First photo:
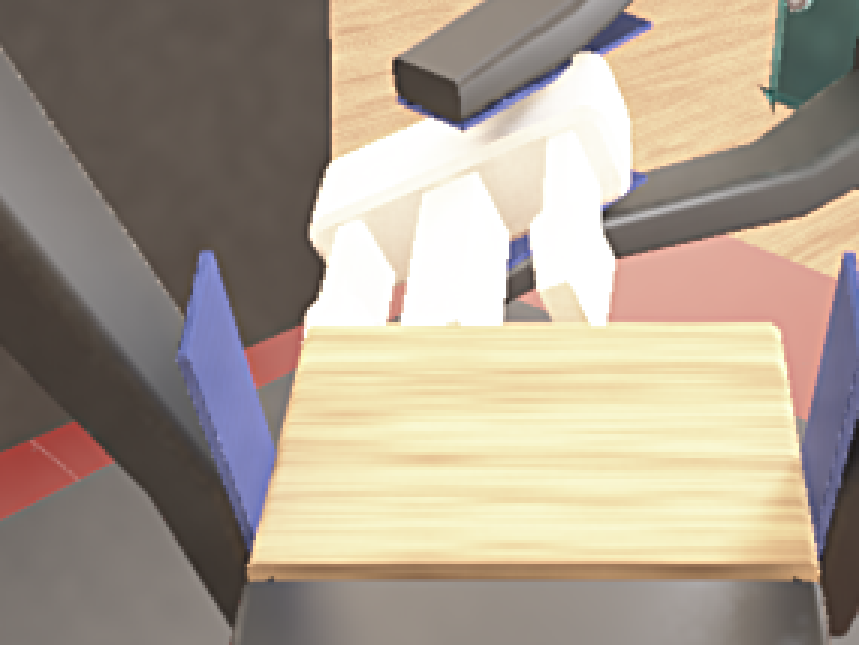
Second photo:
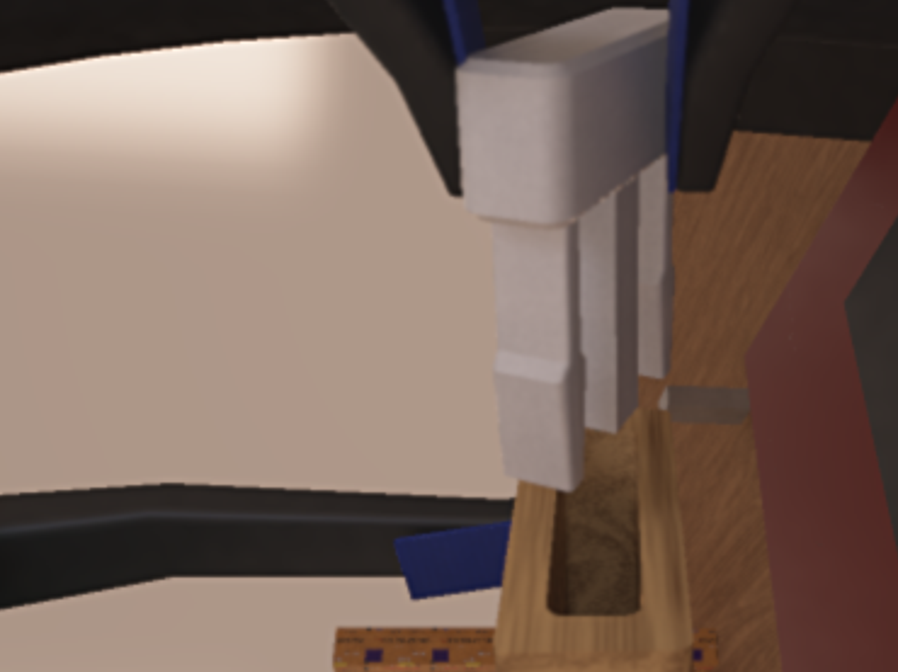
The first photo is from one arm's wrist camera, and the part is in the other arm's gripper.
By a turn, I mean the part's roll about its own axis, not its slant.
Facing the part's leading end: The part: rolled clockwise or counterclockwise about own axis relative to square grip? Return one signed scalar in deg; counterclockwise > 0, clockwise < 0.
23
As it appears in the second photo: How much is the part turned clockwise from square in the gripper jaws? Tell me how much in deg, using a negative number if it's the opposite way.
23
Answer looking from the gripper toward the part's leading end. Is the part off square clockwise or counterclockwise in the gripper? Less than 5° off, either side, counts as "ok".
clockwise
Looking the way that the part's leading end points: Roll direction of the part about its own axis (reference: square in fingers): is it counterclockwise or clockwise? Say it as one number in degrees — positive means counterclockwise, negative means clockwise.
-23
